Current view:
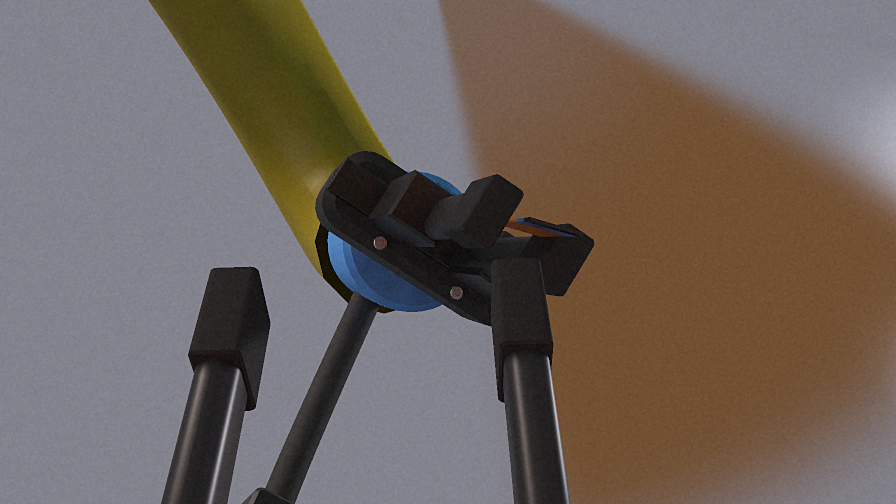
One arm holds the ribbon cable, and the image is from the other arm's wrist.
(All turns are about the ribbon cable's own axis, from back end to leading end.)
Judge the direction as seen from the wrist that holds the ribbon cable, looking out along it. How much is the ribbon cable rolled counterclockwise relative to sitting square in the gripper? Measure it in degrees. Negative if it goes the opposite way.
-17.7

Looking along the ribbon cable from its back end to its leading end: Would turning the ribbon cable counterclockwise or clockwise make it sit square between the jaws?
Counterclockwise
